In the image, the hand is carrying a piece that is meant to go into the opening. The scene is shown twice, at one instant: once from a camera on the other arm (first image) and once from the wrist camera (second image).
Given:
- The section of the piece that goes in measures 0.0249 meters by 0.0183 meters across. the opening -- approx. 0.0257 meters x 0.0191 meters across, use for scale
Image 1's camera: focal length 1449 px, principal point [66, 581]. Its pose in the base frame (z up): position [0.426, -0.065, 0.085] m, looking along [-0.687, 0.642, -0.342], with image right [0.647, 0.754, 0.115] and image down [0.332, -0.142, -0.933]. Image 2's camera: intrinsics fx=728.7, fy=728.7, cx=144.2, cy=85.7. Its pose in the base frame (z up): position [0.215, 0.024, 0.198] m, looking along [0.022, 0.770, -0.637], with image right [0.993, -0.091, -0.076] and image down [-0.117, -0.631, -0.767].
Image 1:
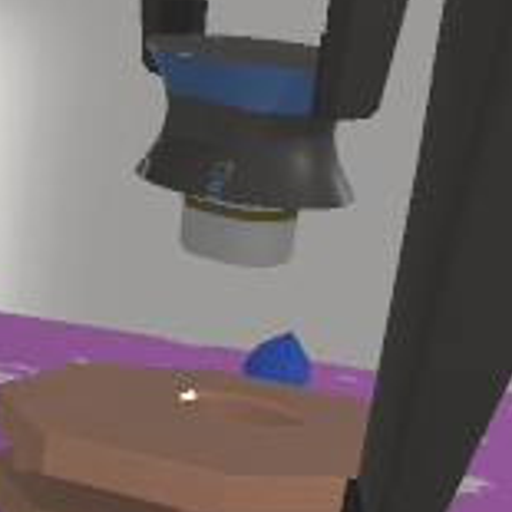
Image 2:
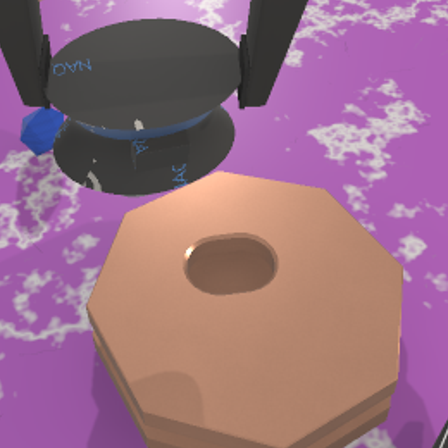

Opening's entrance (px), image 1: [241, 408]
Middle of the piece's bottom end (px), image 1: [235, 252]
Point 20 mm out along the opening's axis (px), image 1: [257, 308]
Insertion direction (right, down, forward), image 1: [-0.12, 0.93, 0.34]
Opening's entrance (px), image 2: [230, 262]
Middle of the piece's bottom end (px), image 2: [144, 169]
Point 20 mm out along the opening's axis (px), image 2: [230, 217]
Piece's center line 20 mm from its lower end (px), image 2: [144, 123]
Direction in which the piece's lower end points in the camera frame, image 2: [0.00, 0.68, 0.73]
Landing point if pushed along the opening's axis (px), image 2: [151, 231]
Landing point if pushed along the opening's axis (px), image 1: [215, 378]

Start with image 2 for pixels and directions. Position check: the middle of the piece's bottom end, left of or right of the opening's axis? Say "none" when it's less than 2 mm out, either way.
Left

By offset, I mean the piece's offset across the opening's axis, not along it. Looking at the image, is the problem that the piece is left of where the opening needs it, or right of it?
It's left of it.

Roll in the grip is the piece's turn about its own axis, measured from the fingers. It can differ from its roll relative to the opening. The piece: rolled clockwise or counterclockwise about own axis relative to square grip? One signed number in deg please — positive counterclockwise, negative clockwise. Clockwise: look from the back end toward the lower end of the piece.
14

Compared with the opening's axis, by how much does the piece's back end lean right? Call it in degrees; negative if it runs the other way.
4

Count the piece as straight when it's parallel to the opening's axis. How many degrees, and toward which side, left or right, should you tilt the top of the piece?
4 degrees, left

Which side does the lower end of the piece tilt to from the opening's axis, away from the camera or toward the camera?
Away

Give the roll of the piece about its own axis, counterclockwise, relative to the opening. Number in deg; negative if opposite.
8

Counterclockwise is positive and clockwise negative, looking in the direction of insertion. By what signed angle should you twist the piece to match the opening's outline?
-8°

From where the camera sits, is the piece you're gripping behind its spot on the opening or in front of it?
Behind

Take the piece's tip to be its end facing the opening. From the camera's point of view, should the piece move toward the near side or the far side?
Toward the near side.

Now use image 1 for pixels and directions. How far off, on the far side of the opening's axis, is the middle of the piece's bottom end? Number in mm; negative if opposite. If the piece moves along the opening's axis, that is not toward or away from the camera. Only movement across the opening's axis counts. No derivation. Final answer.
25.6

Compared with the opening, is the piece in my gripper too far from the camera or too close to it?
It's too far from the camera.
